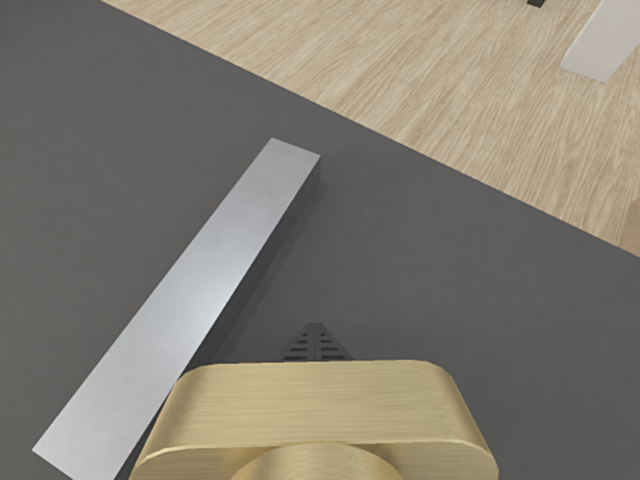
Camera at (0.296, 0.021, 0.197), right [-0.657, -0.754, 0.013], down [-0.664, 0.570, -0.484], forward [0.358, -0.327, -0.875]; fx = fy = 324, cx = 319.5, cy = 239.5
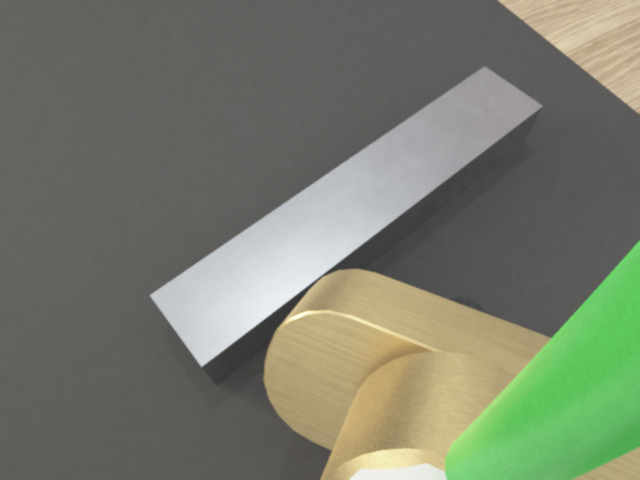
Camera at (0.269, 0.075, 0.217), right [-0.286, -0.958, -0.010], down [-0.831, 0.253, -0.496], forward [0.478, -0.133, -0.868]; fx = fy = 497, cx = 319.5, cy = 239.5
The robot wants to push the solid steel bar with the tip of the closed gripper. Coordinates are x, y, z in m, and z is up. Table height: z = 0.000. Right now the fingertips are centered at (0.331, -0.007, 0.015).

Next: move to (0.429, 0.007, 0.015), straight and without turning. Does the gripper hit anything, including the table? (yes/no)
yes

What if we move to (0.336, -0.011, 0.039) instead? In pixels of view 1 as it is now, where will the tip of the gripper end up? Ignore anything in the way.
(313, 303)
